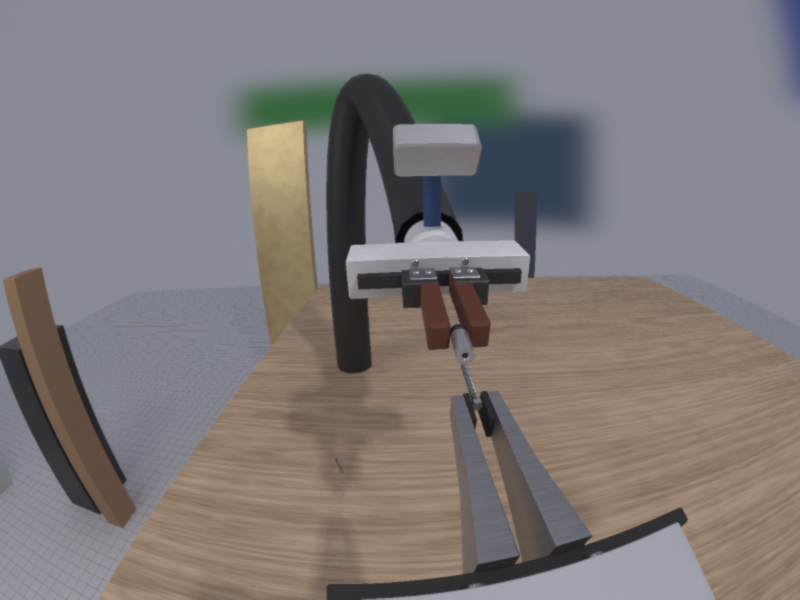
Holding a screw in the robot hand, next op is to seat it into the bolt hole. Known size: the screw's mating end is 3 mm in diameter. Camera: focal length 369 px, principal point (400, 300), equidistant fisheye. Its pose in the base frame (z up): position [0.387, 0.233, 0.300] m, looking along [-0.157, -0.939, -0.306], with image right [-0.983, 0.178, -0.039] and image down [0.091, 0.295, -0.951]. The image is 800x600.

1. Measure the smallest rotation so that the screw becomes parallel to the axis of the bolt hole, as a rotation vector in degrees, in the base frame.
[4, -1, -3]
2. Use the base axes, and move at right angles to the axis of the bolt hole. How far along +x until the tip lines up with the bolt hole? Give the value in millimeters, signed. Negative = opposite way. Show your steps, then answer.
Move right ≈ 2.0 mm, along [-0.94, 0.19, 0.28]
Move farther from the camera ≈ 1.8 mm, along [-0.30, -0.10, -0.95]
x: 2.0 × -0.94 + 1.8 × -0.3 = -2.4 mm
=> -2.4
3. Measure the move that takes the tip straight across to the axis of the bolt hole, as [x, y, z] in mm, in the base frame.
[-2.4, 0.2, -1.1]
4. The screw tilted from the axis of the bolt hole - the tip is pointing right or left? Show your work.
Tip at (463, 365)
20 mm back along its center line: (474, 397)
If it were straight, that would be at (471, 395)
The difference has a component of 1.6 px right
At about 2.51 px/mm, that's 1.6 / 2.51 = 0.6 mm
Its rear end leans asin(0.6 / 20) = 2° that way, so its tip points left
=> Left
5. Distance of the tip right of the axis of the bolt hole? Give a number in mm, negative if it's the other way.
-2.0
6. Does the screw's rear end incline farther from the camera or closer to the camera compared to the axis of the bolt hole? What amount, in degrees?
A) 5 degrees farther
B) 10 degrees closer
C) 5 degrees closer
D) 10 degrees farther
A
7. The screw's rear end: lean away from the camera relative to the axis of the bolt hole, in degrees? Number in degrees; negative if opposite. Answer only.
5
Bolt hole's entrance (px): (465, 356)
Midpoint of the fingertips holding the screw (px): (473, 401)
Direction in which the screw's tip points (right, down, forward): [-0.08, -0.51, 0.86]
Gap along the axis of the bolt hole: 8.1 mm
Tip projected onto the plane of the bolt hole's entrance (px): (460, 354)
